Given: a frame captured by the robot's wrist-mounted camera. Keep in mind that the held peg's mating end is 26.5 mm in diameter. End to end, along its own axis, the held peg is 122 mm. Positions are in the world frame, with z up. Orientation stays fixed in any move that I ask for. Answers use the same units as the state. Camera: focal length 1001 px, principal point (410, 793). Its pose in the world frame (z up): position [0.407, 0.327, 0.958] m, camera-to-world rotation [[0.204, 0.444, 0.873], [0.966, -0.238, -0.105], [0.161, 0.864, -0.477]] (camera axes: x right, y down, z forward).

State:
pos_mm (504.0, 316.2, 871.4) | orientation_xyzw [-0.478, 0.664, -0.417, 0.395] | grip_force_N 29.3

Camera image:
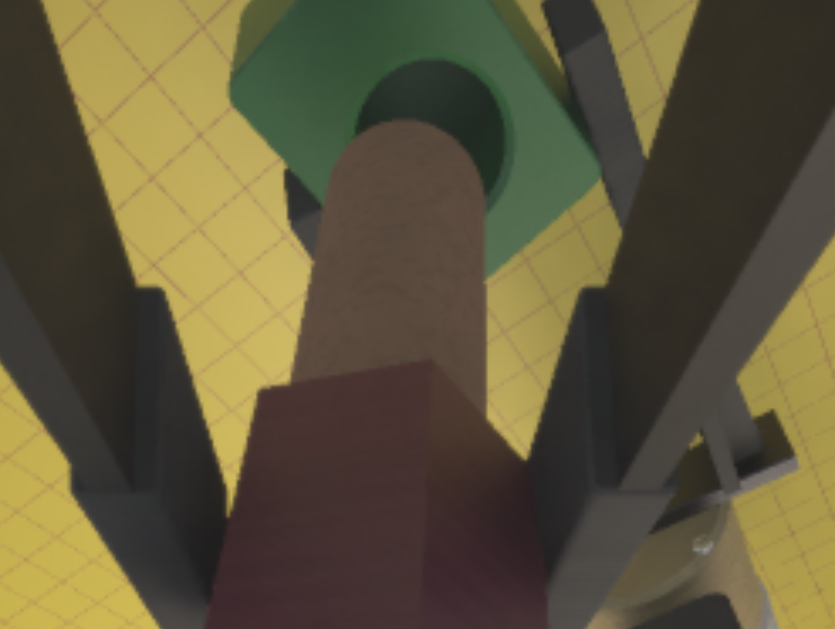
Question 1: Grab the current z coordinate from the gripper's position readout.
871.4 mm
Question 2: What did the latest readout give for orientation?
[-0.478, 0.664, -0.417, 0.395]
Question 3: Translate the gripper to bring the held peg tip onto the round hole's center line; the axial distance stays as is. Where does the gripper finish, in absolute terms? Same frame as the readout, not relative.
(504.5, 321.2, 871.9)
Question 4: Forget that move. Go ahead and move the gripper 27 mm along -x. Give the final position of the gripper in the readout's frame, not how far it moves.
(477.0, 316.2, 871.4)
